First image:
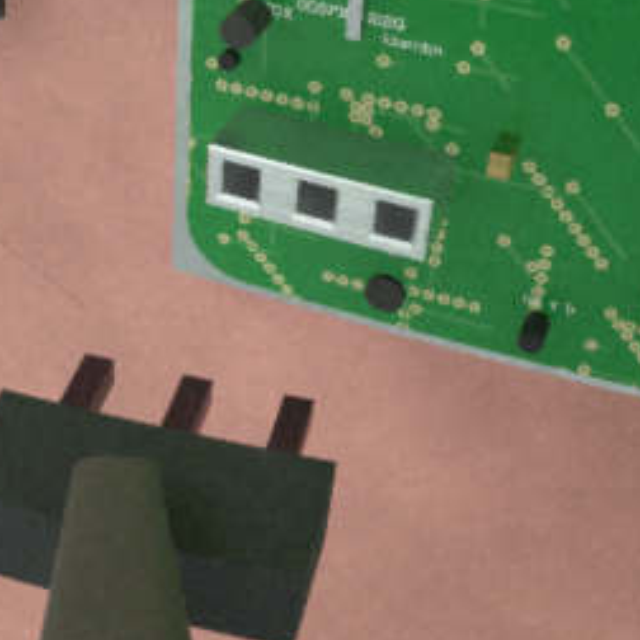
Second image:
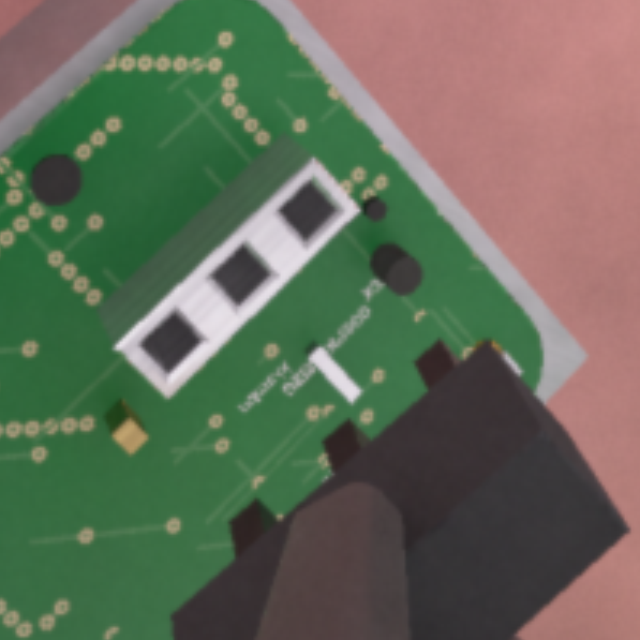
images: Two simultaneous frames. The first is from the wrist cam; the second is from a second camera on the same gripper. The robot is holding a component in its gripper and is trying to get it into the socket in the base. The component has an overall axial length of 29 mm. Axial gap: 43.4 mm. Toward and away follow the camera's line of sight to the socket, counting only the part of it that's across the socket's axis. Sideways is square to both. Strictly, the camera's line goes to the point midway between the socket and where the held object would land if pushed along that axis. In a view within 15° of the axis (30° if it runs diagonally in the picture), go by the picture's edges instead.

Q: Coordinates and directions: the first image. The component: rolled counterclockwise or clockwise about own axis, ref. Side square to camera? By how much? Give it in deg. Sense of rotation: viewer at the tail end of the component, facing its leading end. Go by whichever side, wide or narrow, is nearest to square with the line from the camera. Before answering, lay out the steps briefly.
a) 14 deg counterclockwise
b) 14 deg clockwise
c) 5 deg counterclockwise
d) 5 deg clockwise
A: Across its leading end, its midline runs from (86, 363) to (313, 410)
Square to the camera, that would run from (88, 343) to (307, 430)
So it's rolled about 14° counterclockwise
Final answer: a
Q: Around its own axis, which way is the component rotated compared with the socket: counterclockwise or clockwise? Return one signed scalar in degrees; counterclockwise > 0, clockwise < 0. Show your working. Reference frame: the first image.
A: Across its leading end, its midline runs from (86, 363) to (313, 410)
Matched to the socket, that would run from (86, 363) to (313, 410)
So it's rolled about 0°
Final answer: 0
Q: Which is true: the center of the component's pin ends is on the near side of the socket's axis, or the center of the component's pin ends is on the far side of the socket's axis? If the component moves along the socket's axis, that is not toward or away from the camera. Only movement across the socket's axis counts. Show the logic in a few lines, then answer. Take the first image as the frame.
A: The first image: leading end at (197, 388), socket at (313, 204)
The second image: leading end at (346, 440), socket at (242, 277)
Let g be the gap along the axis, d the offset away from the first image's camera, and s the offset to the right in the first image
s ≈ 1.5 mm
In the first image it looks 25.4 mm out along the axis: 0.61 g + 0.79 d - 0.01 s = 25.4
In the second image it looks 19.1 mm out along the axis: 0.43 g - 0.85 d - 0.31 s = 19.1
Solving: g = 43.2 mm, d = -1.2 mm
Final answer: near side
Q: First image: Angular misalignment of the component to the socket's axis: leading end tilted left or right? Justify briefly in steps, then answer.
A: Leading end at (197, 388)
10 mm back along its center line: (172, 447)
If it were straight, that would be at (158, 441)
The difference has a component of 14.7 px right
At about 8.96 px/mm, that's 14.7 / 8.96 = 1.6 mm
Its tail end leans asin(1.6 / 10) = 9° that way, so its leading end points left
Final answer: left
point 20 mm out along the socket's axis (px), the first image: (260, 279)
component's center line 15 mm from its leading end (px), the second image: (378, 531)
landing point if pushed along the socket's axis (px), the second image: (234, 291)
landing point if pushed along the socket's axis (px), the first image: (326, 204)
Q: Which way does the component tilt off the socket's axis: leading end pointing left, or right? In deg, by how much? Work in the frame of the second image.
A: right, 8 deg
